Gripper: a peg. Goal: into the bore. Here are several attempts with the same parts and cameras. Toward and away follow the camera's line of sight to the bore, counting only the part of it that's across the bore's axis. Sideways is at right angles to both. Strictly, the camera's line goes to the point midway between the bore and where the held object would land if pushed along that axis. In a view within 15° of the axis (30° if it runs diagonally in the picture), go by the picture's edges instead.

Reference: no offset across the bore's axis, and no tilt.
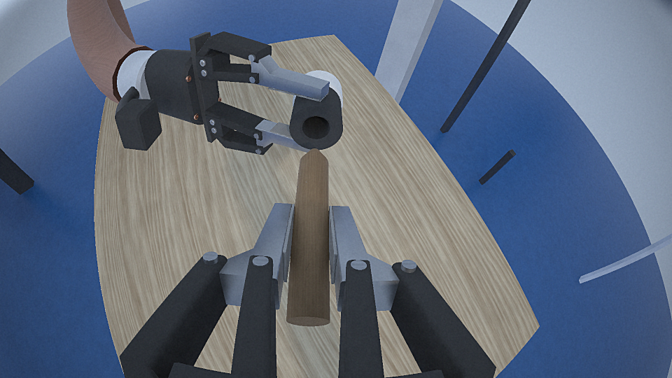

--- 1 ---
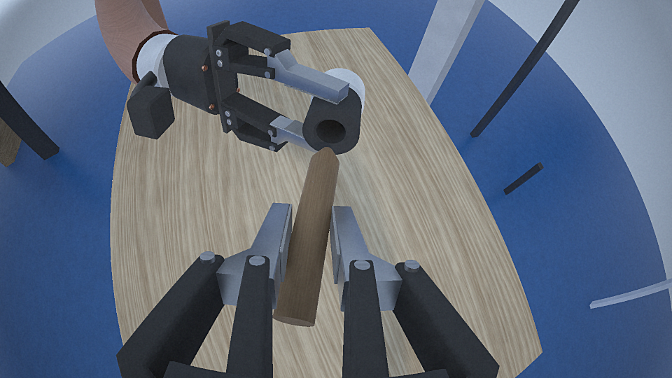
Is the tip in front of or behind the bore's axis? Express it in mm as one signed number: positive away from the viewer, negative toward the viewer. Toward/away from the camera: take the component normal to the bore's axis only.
+2.3
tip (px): (327,151)
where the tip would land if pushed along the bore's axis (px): (330,136)

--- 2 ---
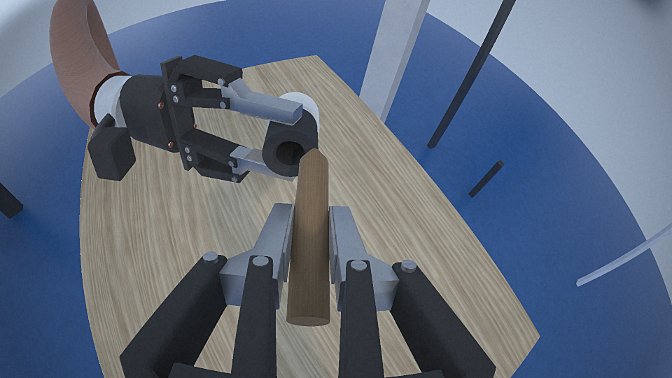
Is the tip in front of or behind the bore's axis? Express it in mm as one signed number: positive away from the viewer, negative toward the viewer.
-6.6
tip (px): (314,152)
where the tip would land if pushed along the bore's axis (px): (314,146)

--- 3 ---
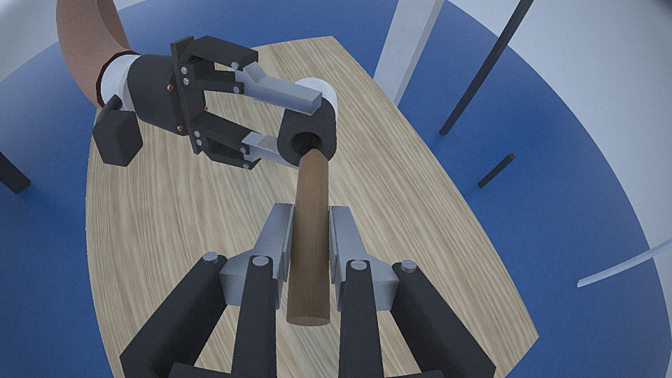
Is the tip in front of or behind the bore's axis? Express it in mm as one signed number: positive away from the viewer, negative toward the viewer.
+2.4
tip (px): (314,152)
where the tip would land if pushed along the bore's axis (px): (314,150)

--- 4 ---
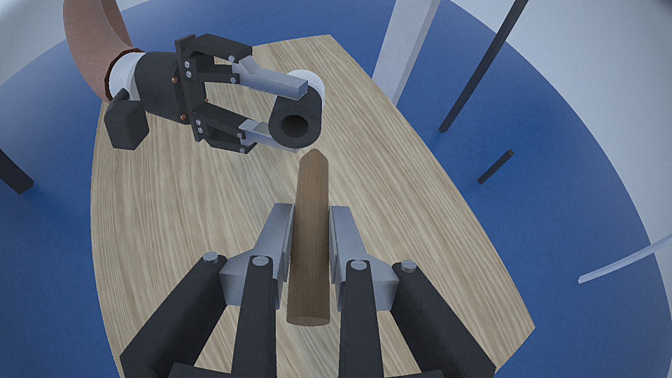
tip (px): (314,152)
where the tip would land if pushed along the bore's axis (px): (316,128)

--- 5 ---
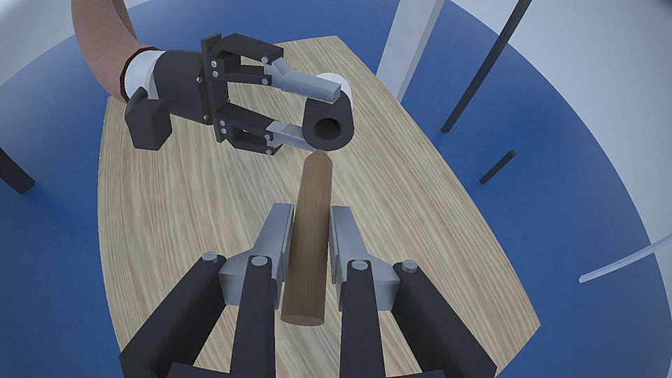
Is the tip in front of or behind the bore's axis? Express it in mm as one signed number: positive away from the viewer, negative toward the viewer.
-2.3
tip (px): (319,153)
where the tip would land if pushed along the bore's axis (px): (320,127)

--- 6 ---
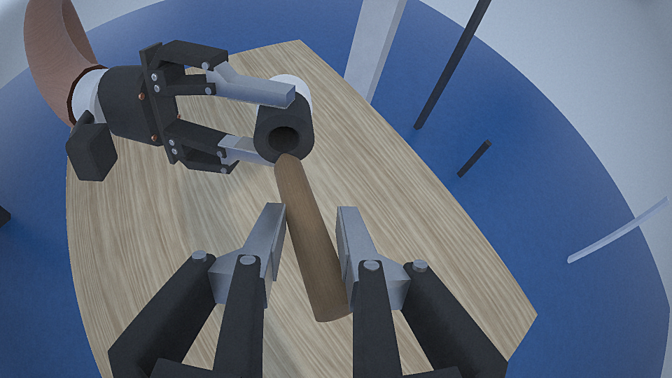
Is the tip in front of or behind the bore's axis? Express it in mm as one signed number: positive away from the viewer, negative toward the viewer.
+9.6
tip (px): (284,157)
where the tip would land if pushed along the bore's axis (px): (284,155)

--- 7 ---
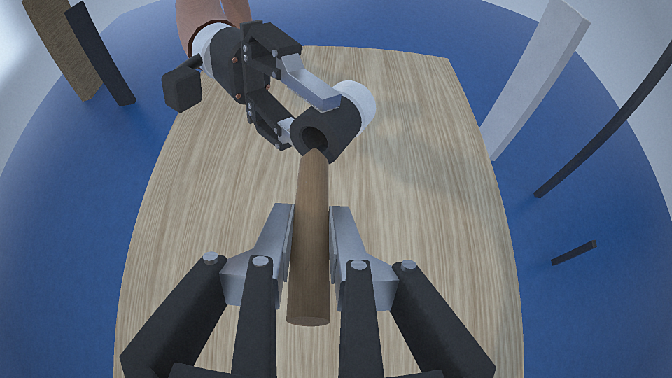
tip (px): (314,152)
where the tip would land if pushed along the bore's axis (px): (320,146)
